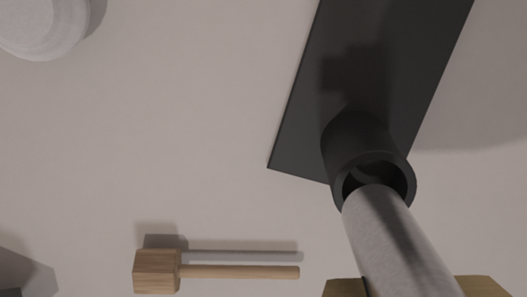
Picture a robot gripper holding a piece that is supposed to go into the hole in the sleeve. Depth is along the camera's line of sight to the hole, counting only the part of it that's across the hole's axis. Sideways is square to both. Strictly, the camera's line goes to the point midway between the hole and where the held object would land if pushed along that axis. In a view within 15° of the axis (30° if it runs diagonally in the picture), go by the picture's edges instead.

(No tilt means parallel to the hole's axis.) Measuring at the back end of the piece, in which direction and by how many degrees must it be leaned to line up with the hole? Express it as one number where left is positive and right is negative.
+2°
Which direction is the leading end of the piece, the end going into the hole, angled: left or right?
left
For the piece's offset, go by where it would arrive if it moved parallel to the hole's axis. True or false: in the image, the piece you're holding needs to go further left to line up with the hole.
False
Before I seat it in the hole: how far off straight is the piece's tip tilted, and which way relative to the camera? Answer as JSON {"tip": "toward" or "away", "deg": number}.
{"tip": "away", "deg": 4}
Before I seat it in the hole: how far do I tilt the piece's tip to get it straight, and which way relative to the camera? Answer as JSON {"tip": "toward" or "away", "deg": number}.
{"tip": "toward", "deg": 4}
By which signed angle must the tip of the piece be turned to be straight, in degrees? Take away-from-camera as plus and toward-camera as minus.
-4°
